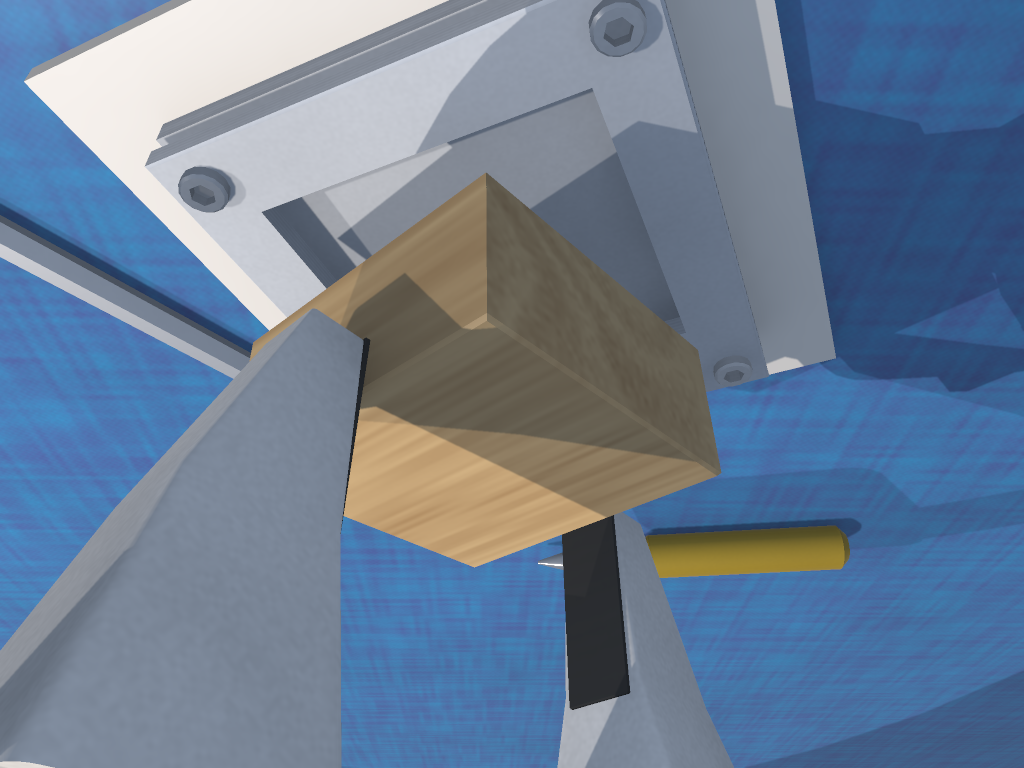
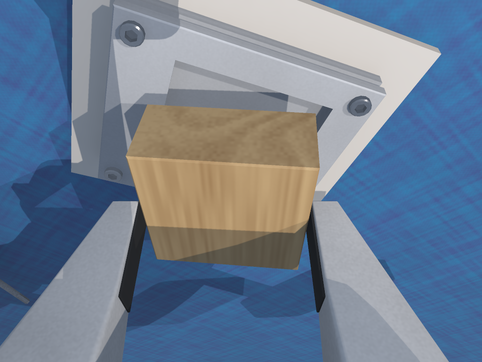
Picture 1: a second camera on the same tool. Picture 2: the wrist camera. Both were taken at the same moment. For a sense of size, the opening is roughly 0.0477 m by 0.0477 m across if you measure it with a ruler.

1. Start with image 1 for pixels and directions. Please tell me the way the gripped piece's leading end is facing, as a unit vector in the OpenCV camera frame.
[-0.02, -0.82, 0.57]
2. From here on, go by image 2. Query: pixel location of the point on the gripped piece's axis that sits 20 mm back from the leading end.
(224, 220)
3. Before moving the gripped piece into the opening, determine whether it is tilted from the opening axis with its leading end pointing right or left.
right
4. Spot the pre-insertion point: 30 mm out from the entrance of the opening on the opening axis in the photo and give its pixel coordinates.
(227, 217)
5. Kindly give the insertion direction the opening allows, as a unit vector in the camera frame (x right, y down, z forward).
[0.03, -0.75, 0.66]
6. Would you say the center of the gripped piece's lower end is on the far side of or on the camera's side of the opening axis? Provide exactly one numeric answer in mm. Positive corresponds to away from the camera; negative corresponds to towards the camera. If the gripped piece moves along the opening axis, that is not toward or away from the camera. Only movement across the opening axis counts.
-1.8
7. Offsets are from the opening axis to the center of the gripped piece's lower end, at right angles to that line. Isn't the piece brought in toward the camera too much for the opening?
Yes
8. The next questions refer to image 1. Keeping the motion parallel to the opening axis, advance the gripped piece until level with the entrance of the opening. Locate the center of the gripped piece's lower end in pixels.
(480, 281)
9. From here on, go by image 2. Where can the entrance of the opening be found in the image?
(232, 143)
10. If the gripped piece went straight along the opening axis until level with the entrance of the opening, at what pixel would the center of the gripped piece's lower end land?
(233, 139)
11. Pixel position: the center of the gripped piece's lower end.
(231, 167)
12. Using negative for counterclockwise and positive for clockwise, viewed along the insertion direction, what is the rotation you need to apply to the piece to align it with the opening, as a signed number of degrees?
+19°
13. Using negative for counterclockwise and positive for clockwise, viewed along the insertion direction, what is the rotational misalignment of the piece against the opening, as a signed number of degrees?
-19°
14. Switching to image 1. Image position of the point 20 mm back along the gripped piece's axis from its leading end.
(479, 468)
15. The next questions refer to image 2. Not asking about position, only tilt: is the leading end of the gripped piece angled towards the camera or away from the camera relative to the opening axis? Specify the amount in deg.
away, 2°
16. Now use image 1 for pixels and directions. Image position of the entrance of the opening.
(491, 277)
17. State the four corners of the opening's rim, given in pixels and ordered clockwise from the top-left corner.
(261, 211), (592, 87), (686, 332), (424, 403)
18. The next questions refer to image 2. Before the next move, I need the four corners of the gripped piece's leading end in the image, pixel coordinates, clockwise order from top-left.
(149, 104), (313, 113), (295, 216), (171, 207)
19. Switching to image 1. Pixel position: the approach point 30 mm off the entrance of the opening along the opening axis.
(489, 444)
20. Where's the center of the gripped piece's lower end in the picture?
(479, 343)
